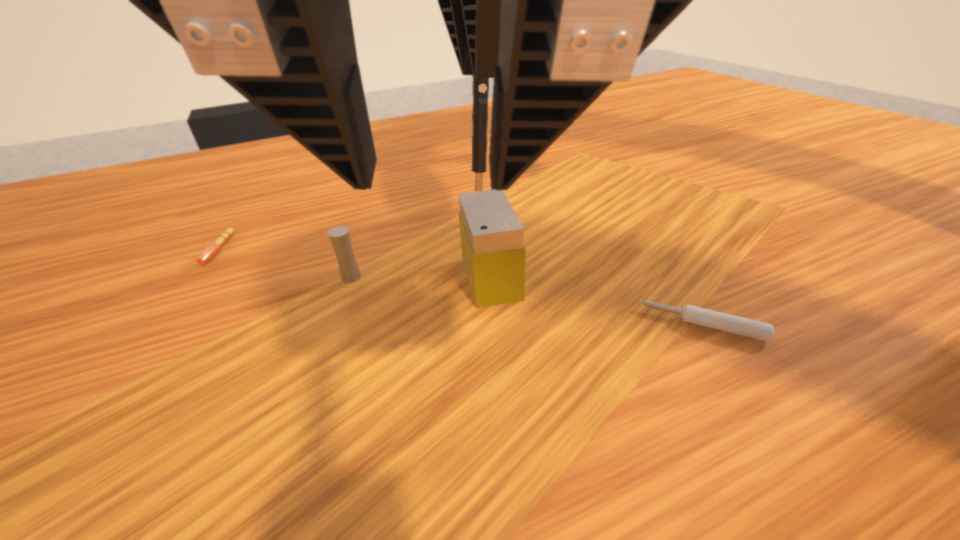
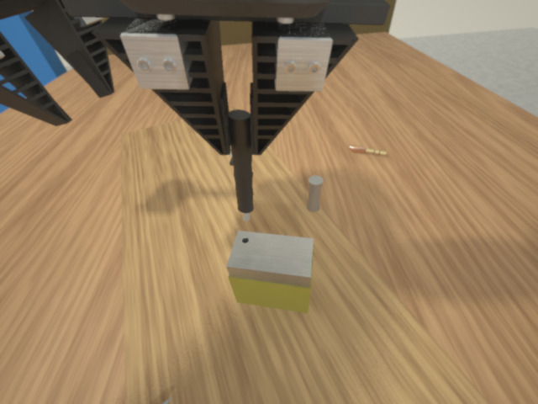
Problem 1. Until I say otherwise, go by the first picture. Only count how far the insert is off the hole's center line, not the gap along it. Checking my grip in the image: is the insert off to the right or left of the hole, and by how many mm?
Left, 2.2 mm
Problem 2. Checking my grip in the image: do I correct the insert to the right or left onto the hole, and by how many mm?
Right, 2.2 mm
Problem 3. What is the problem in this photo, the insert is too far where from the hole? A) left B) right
A
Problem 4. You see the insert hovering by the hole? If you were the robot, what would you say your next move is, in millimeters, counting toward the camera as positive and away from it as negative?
+3.4 mm
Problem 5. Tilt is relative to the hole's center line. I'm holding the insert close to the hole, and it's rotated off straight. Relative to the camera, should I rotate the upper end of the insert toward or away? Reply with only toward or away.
toward
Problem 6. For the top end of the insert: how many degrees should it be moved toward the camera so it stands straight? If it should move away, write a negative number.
+7.0°
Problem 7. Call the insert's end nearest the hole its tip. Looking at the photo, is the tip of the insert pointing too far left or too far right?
It's pointing too far left.
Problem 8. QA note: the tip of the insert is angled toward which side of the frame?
Left
